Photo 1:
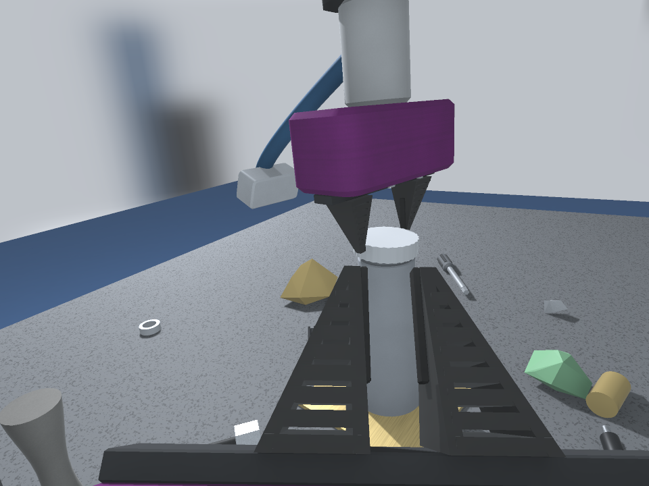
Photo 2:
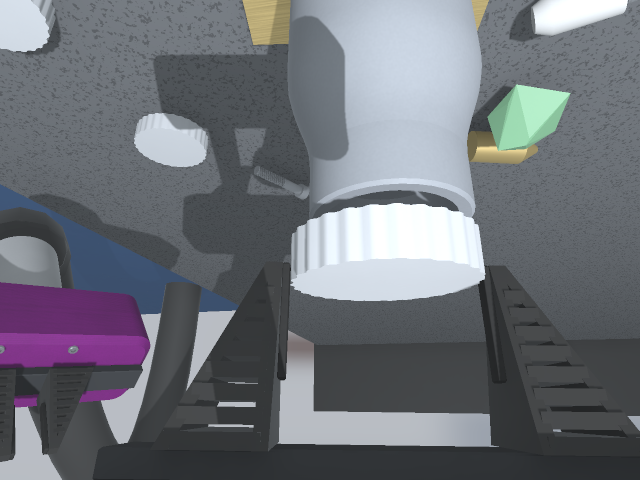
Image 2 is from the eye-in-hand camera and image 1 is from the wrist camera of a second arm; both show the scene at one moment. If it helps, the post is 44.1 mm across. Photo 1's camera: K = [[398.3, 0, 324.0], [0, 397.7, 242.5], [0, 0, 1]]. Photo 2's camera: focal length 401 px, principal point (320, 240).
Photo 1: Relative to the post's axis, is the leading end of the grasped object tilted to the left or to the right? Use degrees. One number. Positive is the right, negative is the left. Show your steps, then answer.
Leading end at (385, 251)
10 mm back along its center line: (385, 239)
If it were straight, that would be at (385, 238)
The difference has a component of 0.5 px to the right
At about 1.33 px/mm, that's 0.5 / 1.33 = 0.4 mm
Its rear end leans asin(0.4 / 10) = 2° that way, so its leading end points to the left
So: -2
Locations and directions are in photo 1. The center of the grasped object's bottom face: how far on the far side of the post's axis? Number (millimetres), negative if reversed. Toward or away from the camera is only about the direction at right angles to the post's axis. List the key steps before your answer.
Photo 1: leading end at (385, 251), post at (386, 256)
Photo 2: leading end at (382, 240), post at (389, 221)
Let g be the gap along the axis, d the offset away from photo 1's camera, and s the offset to the right in photo 1
s ≈ -0.4 mm
In photo 1 it looks 3.8 mm out along the axis: 0.93 g + 0.36 d = 3.8
In photo 2 it looks -2.4 mm across the axis (right is positive): 0.9 d + 0.43 s = -2.4
Solving: g = 5.0 mm, d = -2.5 mm
So: -2.5
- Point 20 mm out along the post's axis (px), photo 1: (385, 231)
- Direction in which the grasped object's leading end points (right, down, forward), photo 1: [0.03, 0.94, 0.34]
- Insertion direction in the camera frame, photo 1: [0.06, 0.94, 0.32]
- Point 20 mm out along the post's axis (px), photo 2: (394, 293)
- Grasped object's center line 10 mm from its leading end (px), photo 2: (384, 276)
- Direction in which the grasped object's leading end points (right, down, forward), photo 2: [0.00, -0.95, 0.32]
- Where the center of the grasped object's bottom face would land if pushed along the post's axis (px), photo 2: (381, 223)
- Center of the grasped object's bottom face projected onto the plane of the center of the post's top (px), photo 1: (385, 257)
